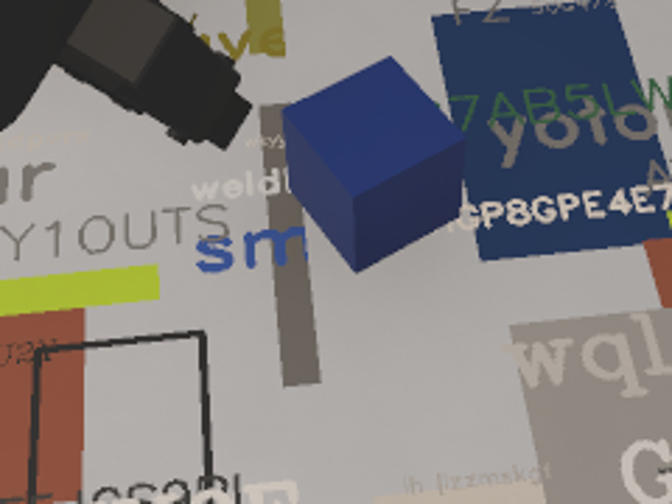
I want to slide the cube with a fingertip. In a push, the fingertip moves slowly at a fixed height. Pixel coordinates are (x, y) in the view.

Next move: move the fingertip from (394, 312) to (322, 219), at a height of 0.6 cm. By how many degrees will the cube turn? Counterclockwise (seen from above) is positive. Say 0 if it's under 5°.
-49
